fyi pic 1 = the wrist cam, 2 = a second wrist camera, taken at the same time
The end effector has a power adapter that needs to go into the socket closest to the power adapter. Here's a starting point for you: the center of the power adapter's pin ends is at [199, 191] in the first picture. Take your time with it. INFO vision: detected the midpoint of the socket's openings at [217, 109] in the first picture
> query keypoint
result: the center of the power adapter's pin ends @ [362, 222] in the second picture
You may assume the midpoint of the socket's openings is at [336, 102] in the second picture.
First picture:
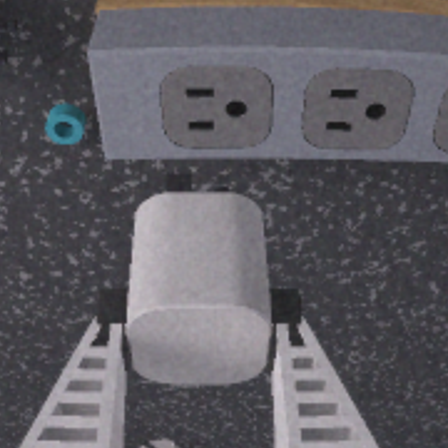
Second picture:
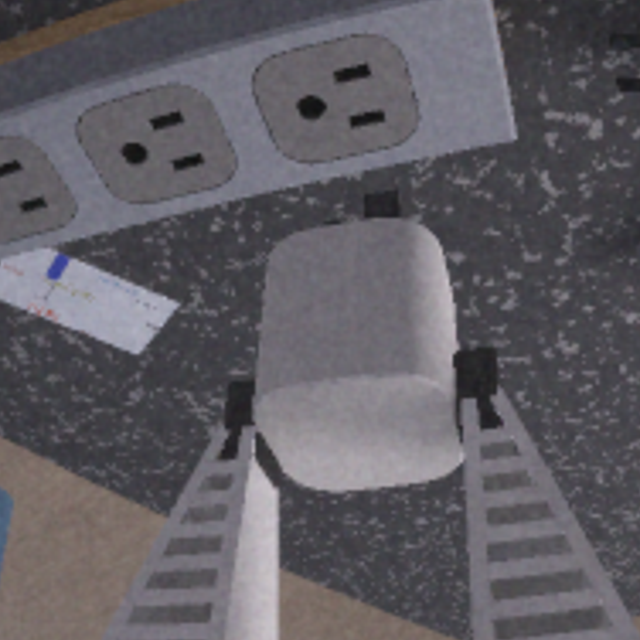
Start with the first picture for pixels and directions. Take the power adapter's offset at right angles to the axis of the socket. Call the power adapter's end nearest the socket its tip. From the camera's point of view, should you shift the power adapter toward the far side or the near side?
The far side
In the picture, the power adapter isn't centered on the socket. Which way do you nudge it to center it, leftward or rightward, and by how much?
Rightward, 4.6 mm
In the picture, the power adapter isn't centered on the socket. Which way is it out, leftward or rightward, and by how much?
Leftward, 4.6 mm
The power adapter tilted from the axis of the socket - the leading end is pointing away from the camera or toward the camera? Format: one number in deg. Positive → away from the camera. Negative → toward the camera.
0
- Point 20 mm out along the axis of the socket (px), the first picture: [216, 151]
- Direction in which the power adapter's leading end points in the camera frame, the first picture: [0.00, -0.78, 0.62]
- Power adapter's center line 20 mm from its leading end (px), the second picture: [362, 302]
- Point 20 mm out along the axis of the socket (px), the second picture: [336, 158]
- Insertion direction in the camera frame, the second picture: [-0.02, -0.78, 0.63]
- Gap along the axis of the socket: 38.6 mm
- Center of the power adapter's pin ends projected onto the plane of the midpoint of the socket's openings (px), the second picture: [359, 104]
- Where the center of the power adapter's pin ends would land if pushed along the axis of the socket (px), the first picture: [202, 104]
